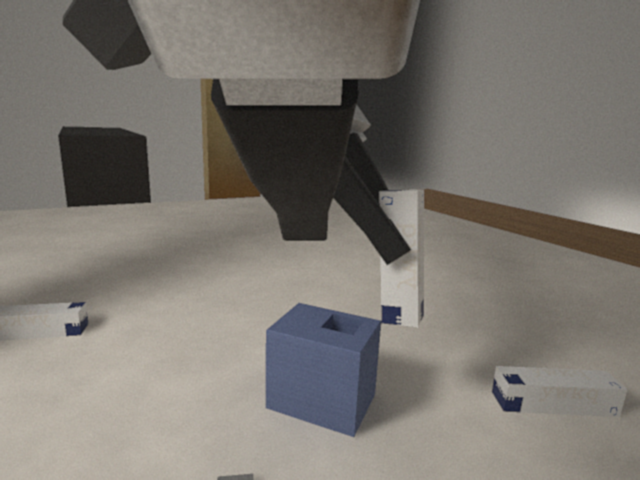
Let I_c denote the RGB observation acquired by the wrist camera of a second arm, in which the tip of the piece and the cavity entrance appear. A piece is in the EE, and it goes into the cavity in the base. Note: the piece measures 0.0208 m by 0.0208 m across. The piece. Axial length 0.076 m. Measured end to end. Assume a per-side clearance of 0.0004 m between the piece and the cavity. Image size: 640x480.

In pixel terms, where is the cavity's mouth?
(342, 323)
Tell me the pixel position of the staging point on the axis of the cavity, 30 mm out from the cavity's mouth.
(345, 279)
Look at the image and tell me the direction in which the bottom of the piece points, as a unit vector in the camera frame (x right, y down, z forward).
[0.04, 0.99, 0.14]
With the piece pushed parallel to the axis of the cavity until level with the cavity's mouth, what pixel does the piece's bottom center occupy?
(401, 336)
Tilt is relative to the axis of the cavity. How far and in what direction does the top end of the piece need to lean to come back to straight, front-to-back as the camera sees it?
6.7° toward the camera
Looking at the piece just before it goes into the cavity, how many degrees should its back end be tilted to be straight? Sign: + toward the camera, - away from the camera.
+6.7°
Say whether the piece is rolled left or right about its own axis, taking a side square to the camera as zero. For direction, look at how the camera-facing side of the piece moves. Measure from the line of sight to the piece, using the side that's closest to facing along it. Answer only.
left
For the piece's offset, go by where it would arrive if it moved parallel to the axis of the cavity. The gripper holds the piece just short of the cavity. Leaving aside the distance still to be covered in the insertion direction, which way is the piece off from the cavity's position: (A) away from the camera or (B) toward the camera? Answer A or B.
B
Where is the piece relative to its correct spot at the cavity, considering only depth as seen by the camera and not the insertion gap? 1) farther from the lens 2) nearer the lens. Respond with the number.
2
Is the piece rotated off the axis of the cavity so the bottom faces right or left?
right
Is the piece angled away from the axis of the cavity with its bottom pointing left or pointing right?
right
